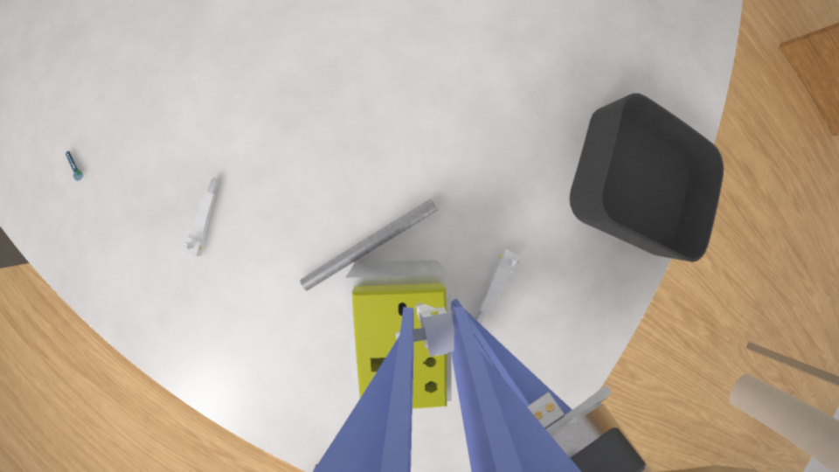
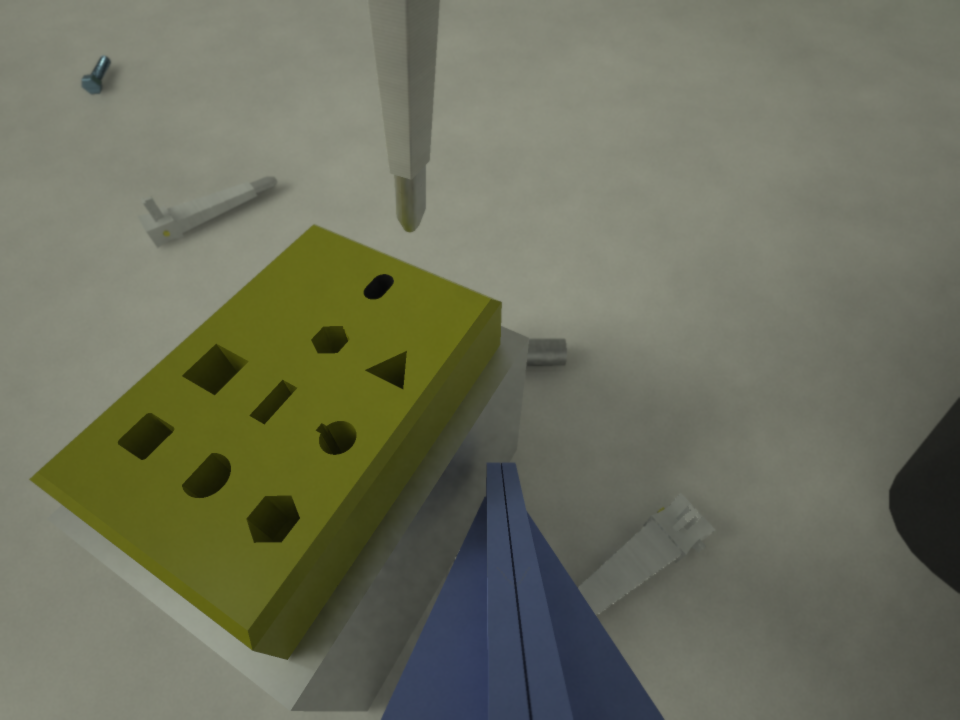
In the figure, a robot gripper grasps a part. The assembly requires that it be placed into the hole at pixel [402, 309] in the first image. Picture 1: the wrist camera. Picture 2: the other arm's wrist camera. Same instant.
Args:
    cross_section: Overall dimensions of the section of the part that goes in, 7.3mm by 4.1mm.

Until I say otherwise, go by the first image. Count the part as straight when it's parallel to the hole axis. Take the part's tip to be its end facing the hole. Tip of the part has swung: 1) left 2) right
1
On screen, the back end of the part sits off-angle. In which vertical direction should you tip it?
Down
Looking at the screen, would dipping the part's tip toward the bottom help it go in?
No
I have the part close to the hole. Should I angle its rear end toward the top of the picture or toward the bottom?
Bottom
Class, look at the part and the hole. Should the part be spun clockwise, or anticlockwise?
clockwise
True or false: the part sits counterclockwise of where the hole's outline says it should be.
True.
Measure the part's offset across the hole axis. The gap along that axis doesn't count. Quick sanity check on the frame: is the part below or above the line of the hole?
Above
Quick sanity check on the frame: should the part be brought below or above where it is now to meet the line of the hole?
Below
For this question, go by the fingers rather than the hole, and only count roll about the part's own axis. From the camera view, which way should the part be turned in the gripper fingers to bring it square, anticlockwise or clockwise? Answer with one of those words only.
clockwise
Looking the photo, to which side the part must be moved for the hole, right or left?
Left
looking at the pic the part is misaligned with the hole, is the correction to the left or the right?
to the left
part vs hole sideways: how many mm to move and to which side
8.2 mm, left
